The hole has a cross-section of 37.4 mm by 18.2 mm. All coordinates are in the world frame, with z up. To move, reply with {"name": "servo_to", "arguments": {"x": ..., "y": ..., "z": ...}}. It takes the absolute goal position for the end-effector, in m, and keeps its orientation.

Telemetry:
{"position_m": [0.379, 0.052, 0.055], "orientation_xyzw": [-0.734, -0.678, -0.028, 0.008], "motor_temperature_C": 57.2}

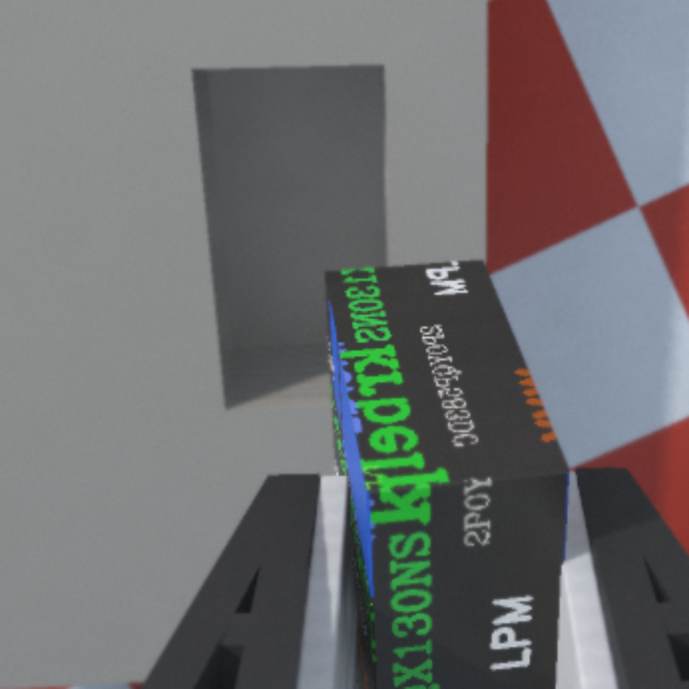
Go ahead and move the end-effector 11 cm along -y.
{"name": "servo_to", "arguments": {"x": 0.379, "y": -0.058, "z": 0.055}}
